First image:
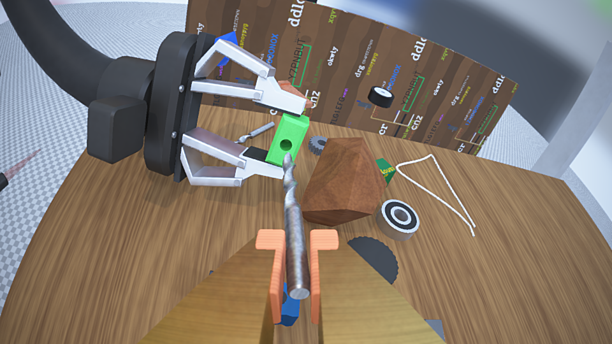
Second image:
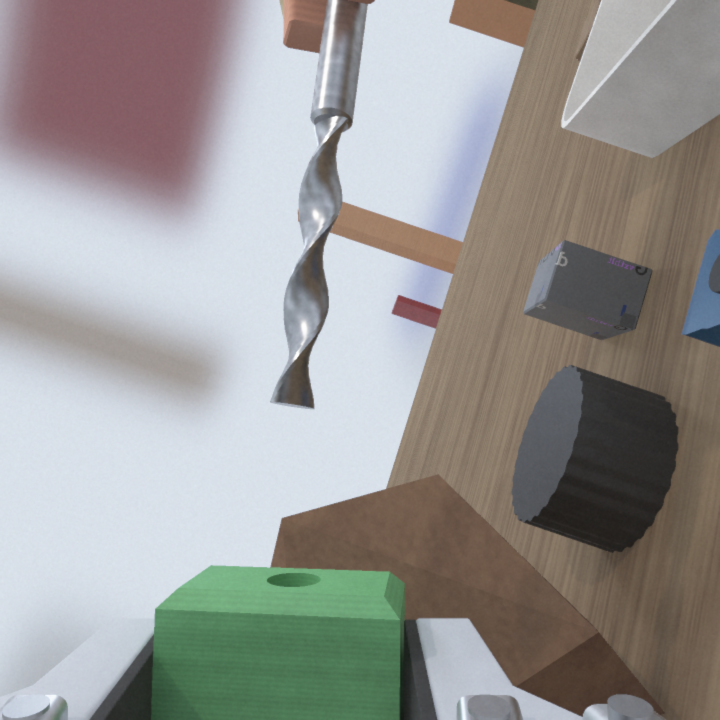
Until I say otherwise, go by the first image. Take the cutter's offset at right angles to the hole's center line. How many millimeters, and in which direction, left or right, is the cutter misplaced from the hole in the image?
3.3 mm, right

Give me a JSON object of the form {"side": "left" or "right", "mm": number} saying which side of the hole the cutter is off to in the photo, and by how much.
{"side": "right", "mm": 3.3}

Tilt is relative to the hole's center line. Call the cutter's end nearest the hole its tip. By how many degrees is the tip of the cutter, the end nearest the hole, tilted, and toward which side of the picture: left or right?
6° to the left

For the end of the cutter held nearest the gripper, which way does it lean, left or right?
right

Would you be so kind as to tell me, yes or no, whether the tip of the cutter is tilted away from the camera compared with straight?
No

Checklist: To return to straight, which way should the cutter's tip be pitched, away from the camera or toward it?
The tip should be pitched 6° away from the camera.

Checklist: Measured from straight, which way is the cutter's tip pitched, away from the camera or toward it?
The tip is pitched 6° toward the camera.

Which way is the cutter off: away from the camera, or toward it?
toward
